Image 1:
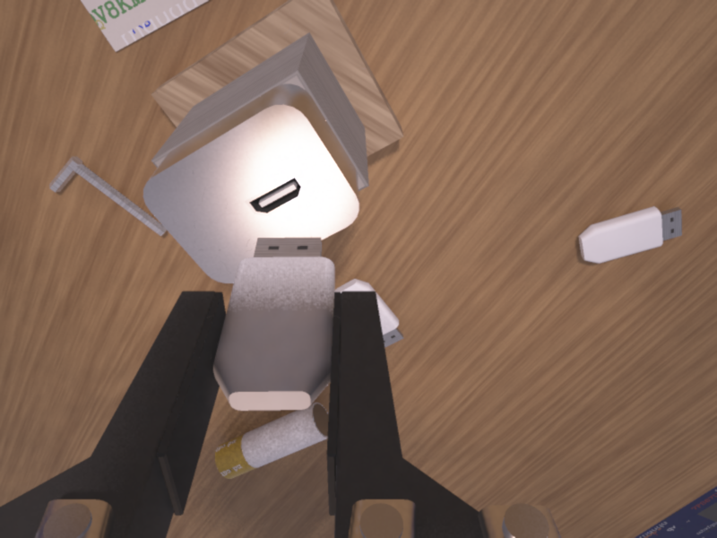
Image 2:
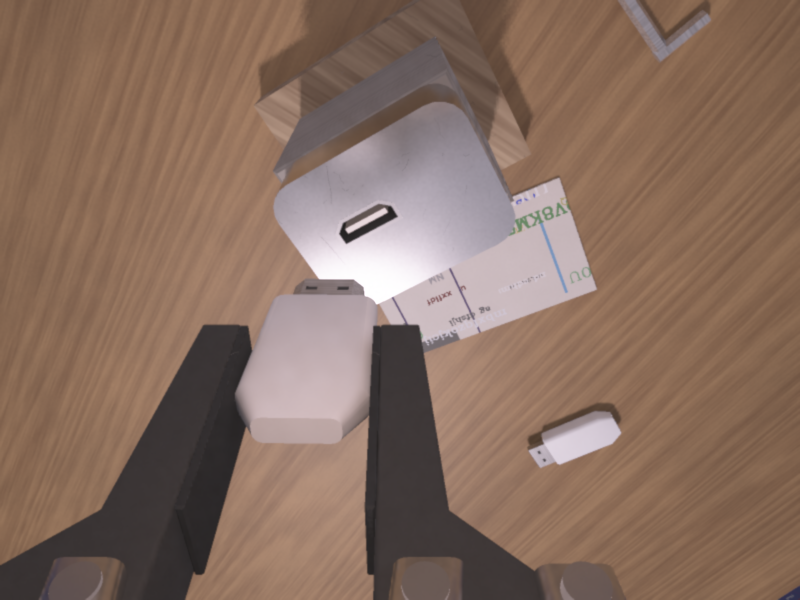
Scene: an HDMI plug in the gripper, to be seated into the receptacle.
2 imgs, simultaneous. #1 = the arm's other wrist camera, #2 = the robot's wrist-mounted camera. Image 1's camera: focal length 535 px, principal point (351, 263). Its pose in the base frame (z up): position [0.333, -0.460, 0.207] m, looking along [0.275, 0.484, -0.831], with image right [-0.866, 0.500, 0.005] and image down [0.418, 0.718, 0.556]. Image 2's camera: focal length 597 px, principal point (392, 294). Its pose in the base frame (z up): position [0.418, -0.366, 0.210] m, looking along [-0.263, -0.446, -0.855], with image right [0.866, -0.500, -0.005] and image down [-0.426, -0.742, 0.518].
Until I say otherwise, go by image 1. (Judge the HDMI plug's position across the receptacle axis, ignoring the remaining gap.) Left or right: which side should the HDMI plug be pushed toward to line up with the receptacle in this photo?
left
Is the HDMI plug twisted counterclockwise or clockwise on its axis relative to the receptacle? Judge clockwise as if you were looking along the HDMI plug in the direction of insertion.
clockwise
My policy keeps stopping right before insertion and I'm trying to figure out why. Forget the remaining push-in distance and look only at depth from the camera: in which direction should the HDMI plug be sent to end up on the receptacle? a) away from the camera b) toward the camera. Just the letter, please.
a
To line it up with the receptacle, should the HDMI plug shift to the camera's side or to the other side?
the other side
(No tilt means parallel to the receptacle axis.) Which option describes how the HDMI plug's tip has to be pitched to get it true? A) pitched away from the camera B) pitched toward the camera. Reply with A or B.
A
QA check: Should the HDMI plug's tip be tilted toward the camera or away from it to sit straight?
The tip should be tilted 3° away from the camera.
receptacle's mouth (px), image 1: (277, 197)
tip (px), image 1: (290, 245)
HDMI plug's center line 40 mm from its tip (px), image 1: (272, 385)
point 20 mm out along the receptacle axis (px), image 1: (267, 235)
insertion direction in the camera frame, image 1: [-0.01, -0.56, 0.83]
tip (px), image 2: (330, 288)
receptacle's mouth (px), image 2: (366, 222)
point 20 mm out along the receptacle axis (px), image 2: (362, 261)
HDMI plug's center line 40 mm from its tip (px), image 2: (299, 416)
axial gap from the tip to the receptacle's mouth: 27.7 mm
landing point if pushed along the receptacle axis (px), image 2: (341, 230)
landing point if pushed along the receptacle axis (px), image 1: (299, 190)
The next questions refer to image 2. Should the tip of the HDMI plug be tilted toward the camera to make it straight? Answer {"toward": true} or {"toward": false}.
{"toward": true}
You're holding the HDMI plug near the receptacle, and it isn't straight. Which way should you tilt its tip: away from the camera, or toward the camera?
toward
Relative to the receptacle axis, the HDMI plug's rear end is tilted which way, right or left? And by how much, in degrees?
left, 1 deg
